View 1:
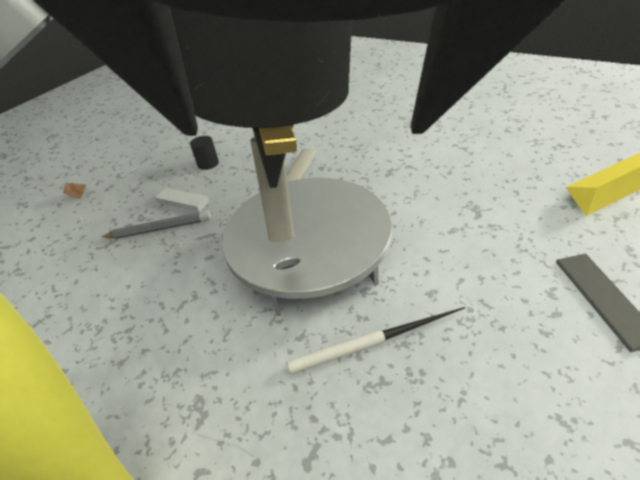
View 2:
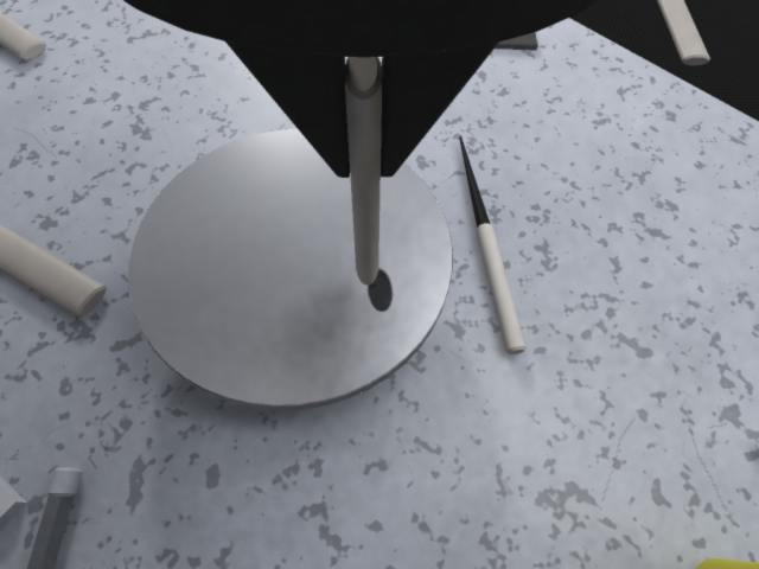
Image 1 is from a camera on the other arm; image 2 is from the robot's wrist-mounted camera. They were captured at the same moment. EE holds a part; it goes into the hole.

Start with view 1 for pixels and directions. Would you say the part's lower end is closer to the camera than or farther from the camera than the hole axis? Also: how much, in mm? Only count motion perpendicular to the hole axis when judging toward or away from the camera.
4.4 mm farther
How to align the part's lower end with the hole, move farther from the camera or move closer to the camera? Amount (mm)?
4.4 mm closer
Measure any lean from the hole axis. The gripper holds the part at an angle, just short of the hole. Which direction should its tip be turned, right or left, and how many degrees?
Right, 3 degrees
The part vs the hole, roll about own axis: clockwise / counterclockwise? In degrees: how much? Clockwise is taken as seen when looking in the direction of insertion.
5 degrees clockwise
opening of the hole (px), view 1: (287, 263)
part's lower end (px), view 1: (281, 239)
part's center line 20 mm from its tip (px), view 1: (277, 212)
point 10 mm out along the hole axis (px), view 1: (284, 251)
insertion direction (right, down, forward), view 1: [0.11, 0.73, 0.67]
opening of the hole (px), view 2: (379, 289)
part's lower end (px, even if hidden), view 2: (367, 265)
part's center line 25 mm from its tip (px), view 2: (366, 213)
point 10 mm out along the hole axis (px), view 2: (380, 275)
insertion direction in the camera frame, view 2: [-0.03, 0.46, 0.89]
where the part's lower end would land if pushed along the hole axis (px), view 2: (367, 289)
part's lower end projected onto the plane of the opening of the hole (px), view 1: (286, 258)
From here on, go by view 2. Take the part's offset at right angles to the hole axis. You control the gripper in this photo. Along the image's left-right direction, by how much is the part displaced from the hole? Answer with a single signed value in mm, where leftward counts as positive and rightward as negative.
+4.4 mm
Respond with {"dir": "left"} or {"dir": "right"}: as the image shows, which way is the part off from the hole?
{"dir": "left"}
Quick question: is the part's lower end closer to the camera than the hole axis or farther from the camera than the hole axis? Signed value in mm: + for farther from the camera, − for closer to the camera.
-0.2
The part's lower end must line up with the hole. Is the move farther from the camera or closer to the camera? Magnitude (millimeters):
0.2 mm farther
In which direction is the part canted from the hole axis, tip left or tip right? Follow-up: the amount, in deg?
1 degree right
